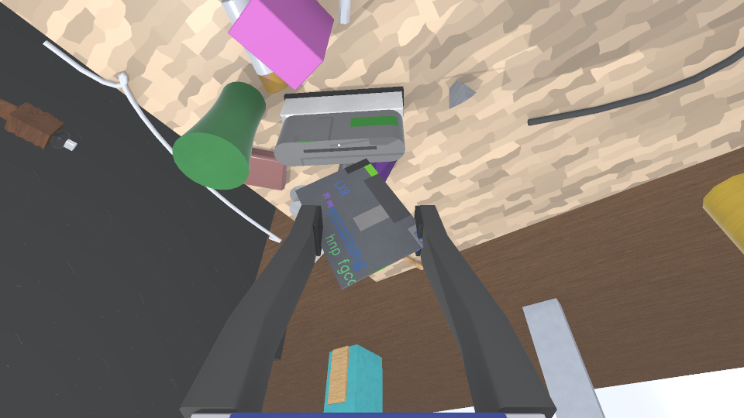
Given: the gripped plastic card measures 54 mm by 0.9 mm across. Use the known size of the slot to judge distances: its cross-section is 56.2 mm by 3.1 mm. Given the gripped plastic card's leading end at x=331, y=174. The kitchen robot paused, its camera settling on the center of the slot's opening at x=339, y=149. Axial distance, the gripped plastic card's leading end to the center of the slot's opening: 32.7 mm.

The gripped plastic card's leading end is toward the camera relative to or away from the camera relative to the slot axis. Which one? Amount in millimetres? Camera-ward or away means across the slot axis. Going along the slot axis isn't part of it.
toward, 2.8 mm
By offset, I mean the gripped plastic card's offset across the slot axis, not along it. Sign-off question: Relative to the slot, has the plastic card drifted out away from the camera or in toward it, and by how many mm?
In toward the camera, 2.8 mm
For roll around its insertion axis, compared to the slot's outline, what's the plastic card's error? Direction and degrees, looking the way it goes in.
Counterclockwise 6°
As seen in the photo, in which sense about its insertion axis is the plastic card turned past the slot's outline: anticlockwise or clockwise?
anticlockwise
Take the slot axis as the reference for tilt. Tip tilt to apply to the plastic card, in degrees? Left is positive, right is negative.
-25°
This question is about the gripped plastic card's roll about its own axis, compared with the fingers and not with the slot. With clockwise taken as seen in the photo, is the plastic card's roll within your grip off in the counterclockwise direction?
Yes
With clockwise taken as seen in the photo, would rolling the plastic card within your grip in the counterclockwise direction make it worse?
Yes
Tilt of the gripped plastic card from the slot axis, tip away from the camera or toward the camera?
away
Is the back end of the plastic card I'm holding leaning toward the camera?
Yes.
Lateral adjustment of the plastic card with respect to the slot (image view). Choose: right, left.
Right
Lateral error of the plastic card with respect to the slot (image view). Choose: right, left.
Left
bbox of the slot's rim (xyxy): [303, 146, 376, 153]
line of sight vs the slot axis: 37 degrees
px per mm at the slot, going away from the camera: 1.1
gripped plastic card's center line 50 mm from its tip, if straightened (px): x=323, y=230
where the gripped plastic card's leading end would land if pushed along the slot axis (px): x=335, y=145
